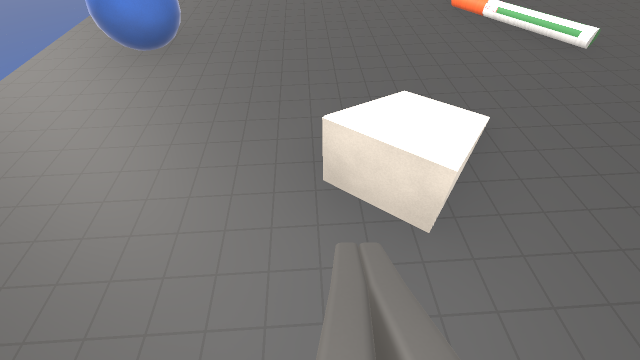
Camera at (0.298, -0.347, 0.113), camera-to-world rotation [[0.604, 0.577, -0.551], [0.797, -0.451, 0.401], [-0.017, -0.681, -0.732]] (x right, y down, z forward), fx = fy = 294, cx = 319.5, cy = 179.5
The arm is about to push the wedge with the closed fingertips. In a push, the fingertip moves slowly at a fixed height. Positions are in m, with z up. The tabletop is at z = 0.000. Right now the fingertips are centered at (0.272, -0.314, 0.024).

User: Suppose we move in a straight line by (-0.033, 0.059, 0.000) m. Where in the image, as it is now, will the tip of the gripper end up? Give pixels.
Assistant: (404, 147)

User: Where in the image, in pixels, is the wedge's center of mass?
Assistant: (407, 143)

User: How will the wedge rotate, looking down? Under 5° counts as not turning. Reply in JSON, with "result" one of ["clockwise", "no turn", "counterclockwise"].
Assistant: {"result": "no turn"}

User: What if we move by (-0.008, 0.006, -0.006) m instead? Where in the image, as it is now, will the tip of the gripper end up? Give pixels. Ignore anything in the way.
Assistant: (352, 257)

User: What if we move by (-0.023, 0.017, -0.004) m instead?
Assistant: (348, 211)

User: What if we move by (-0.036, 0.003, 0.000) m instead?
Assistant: (299, 201)

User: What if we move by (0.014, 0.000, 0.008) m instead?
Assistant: (394, 302)

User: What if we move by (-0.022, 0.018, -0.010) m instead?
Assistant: (352, 220)
